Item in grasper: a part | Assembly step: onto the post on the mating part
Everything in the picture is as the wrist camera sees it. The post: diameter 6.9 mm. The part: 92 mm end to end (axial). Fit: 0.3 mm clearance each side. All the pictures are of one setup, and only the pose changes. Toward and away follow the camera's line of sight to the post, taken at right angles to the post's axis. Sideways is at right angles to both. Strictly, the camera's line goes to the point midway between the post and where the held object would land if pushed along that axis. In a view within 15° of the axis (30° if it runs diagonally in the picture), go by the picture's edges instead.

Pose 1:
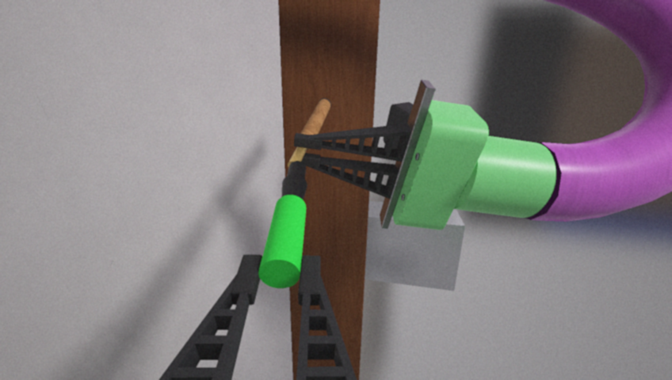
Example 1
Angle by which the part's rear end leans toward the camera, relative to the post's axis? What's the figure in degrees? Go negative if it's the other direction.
9

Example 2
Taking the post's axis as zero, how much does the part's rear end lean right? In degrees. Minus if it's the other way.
7

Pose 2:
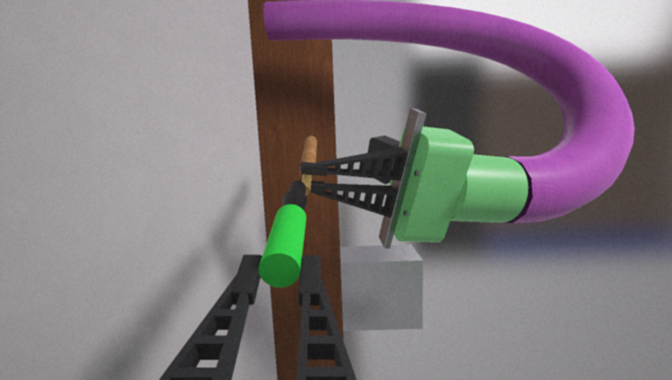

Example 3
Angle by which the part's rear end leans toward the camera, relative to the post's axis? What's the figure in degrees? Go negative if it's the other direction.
5

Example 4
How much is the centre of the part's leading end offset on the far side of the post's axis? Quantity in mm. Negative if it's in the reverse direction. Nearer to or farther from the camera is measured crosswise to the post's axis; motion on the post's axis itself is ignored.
-2

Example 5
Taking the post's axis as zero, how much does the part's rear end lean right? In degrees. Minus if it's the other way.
-1

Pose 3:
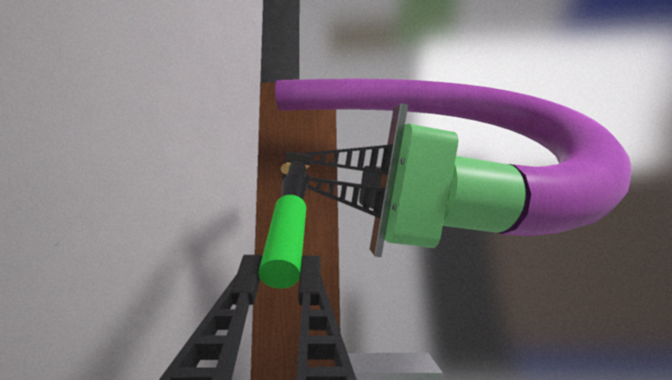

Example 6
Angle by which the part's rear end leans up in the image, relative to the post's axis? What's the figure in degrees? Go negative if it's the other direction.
-24

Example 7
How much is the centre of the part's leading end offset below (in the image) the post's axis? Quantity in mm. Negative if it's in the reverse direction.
0

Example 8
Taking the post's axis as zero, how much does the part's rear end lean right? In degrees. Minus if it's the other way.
2

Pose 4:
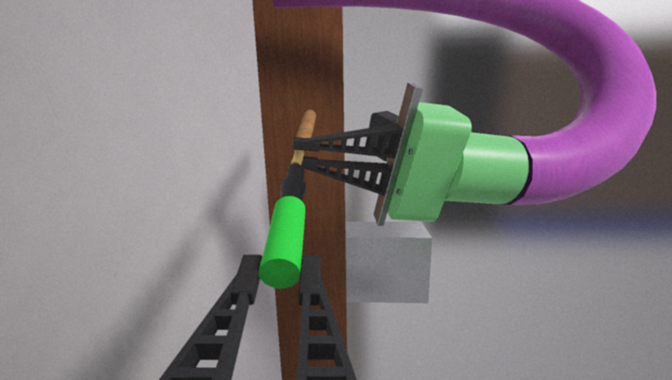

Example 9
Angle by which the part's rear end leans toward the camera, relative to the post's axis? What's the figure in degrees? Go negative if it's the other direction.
2

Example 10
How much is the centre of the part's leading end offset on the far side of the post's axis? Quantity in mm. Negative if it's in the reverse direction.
-1

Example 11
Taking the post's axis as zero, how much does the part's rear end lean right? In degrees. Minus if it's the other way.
3

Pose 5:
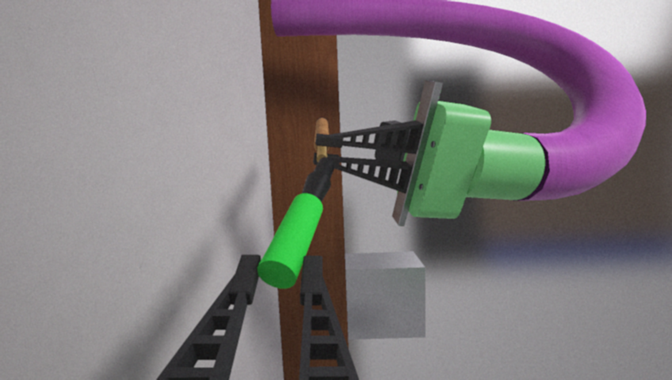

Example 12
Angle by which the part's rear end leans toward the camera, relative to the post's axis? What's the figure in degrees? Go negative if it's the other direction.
-9

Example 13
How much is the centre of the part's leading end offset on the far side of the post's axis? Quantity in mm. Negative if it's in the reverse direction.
0

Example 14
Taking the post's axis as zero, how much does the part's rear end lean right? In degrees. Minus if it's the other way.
-13
